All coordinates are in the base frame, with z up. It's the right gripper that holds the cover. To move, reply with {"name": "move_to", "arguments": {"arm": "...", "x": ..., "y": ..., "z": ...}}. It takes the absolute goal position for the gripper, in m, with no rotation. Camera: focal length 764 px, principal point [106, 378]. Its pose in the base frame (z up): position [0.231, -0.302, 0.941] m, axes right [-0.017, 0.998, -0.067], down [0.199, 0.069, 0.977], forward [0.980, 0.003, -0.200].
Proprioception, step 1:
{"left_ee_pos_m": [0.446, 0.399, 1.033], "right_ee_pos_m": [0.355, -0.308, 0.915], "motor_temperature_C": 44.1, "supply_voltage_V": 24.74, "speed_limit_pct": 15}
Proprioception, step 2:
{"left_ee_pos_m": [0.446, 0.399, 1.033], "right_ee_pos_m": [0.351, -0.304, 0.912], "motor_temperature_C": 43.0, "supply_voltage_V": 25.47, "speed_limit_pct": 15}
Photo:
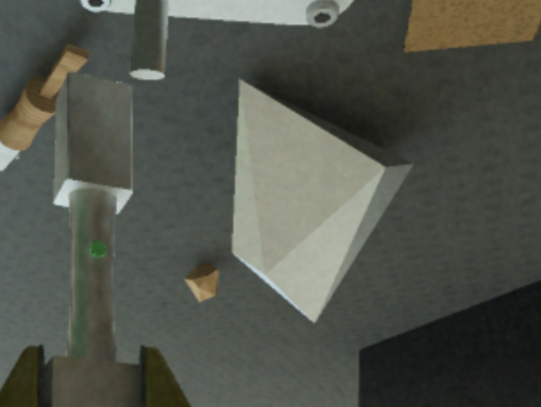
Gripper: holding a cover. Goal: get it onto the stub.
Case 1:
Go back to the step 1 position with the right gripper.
{"name": "move_to", "arguments": {"arm": "right", "x": 0.355, "y": -0.308, "z": 0.915}}

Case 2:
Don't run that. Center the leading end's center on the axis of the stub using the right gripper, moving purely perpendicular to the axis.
{"name": "move_to", "arguments": {"arm": "right", "x": 0.347, "y": -0.295, "z": 0.912}}

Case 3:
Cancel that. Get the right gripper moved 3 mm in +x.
{"name": "move_to", "arguments": {"arm": "right", "x": 0.354, "y": -0.304, "z": 0.912}}
